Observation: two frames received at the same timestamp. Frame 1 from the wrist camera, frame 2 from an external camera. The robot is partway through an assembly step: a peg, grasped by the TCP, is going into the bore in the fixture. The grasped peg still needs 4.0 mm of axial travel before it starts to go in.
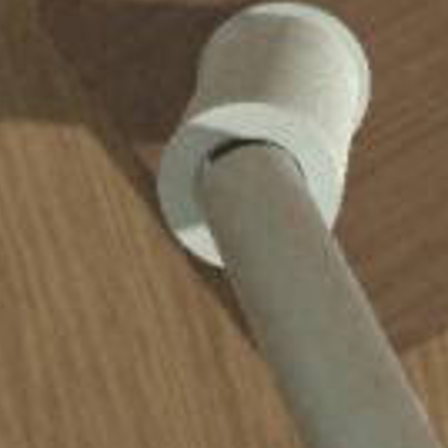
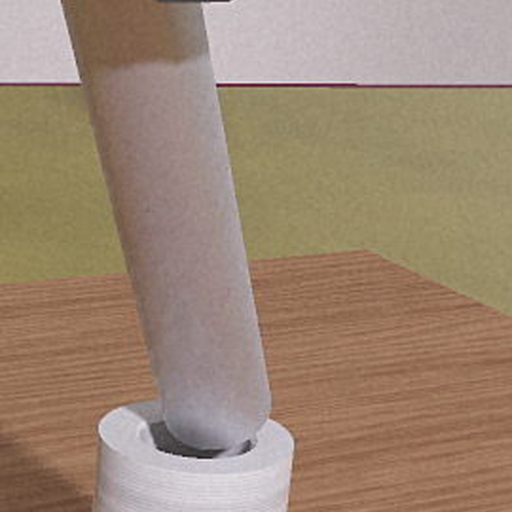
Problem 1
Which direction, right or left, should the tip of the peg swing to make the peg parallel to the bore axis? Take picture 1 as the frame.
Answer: right

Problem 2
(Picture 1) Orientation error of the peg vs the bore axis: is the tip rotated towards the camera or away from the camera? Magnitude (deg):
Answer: towards, 14°

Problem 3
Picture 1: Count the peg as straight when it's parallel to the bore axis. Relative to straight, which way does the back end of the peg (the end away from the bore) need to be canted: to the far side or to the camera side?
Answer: Camera side

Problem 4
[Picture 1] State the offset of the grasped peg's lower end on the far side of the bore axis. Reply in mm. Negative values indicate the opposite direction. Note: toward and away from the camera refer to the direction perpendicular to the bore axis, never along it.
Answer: -2.3

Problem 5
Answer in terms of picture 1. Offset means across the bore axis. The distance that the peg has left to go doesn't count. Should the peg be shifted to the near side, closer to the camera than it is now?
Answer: No
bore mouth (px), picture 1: (249, 189)
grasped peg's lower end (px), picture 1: (246, 184)
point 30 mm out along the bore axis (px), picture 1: (216, 288)
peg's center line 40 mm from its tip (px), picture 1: (356, 415)
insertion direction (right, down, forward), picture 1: [0.00, -0.28, 0.96]
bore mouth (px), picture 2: (196, 434)
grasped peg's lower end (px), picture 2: (216, 406)
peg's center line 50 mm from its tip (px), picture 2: (156, 120)
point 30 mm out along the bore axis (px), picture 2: (217, 209)
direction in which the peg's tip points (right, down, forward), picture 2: [0.16, 0.66, 0.74]
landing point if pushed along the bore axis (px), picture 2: (214, 434)
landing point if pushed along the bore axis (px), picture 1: (250, 173)
